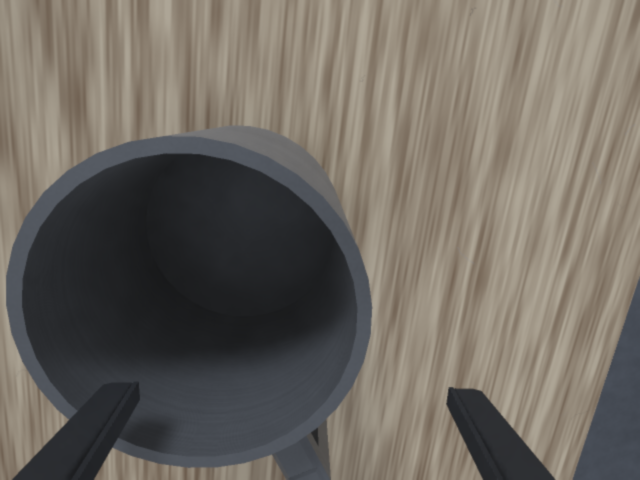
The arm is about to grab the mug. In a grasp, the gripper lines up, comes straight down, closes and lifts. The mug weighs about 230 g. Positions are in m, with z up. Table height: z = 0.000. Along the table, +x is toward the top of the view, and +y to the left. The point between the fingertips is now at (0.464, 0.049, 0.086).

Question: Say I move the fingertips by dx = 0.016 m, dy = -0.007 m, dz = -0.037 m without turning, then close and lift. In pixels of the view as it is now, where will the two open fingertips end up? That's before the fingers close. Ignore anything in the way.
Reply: (199, 274) and (436, 281)

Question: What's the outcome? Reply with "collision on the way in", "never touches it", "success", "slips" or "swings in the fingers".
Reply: success
